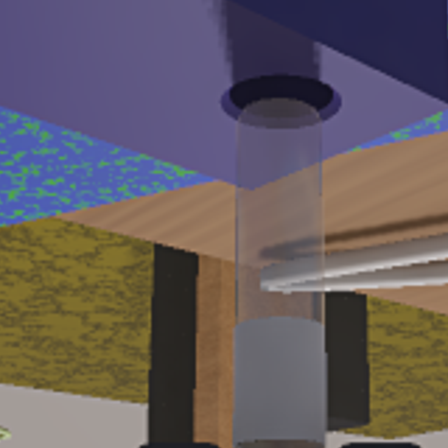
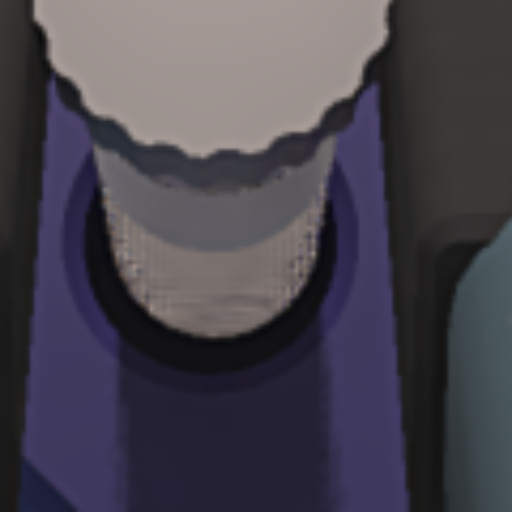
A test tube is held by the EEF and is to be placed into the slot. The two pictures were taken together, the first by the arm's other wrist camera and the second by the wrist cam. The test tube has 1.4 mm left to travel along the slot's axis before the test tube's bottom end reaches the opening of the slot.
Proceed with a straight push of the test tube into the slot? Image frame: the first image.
Yes. It's lined up and straight, so push it straight in.
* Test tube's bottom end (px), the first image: (279, 115)
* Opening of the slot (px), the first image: (281, 103)
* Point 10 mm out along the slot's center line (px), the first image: (281, 188)
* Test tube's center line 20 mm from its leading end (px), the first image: (279, 292)
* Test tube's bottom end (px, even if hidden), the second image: (214, 231)
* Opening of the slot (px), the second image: (210, 237)
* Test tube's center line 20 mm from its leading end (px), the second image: (214, 144)
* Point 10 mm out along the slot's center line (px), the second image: (210, 197)
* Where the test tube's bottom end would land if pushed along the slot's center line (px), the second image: (214, 236)
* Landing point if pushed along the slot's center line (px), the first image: (279, 103)
